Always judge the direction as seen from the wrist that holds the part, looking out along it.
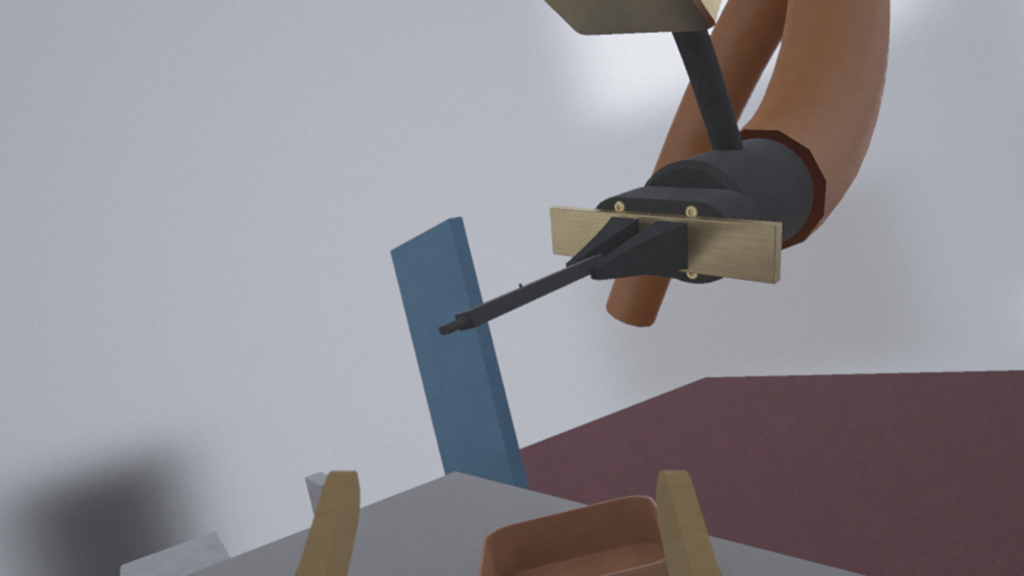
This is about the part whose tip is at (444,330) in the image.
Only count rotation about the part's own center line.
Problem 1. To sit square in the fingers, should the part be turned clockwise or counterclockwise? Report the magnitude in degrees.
counterclockwise, 21°

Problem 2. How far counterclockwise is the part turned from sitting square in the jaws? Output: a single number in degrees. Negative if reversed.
-21
